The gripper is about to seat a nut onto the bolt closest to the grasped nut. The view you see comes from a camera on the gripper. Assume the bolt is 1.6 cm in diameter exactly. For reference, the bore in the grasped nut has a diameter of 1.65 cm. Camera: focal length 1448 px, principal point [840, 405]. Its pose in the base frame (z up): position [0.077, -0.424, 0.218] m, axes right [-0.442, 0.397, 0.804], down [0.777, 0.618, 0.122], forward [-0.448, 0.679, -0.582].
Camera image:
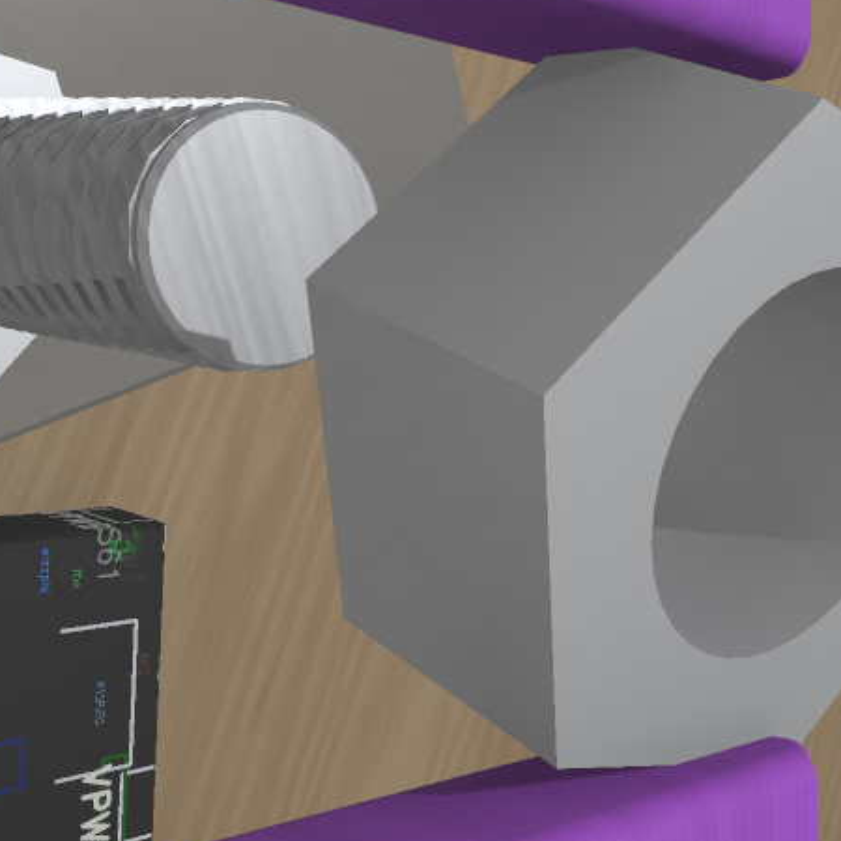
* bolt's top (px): [272, 239]
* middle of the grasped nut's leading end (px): [576, 362]
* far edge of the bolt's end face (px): [378, 254]
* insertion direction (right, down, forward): [-0.80, -0.12, 0.58]
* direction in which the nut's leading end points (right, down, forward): [-0.76, -0.32, 0.56]
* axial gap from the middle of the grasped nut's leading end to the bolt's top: 28 mm
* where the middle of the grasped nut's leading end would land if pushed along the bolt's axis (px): [231, 310]
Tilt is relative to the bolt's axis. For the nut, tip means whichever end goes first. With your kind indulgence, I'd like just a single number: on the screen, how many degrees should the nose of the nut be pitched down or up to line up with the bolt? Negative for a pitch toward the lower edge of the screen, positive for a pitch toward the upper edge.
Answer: -12°
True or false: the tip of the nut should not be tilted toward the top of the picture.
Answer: True
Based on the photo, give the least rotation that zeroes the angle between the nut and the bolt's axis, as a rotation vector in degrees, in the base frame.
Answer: [7, -9, 0]
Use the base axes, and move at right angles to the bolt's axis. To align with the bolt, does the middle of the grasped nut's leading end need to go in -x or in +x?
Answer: -x
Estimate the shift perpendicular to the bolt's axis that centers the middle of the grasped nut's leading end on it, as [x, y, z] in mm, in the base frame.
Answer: [-4.7, -0.9, 0.0]
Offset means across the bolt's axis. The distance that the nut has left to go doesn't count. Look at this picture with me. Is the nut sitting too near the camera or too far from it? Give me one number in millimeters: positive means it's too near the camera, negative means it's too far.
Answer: +2 mm
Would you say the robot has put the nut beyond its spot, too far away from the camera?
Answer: No
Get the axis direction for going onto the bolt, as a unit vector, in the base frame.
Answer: [0.00, 0.00, -1.00]
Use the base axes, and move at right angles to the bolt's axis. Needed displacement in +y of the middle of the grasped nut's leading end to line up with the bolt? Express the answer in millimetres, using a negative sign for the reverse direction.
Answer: -1
